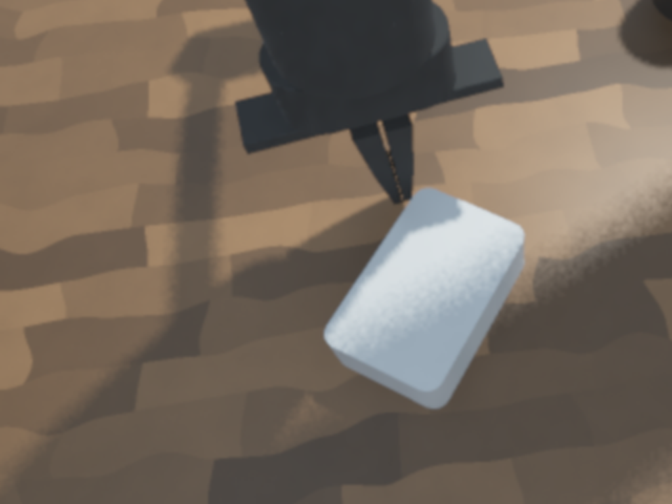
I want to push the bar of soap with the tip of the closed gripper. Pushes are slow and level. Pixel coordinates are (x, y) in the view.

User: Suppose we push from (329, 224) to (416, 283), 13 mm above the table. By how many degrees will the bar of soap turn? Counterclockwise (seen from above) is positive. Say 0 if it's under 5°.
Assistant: 0
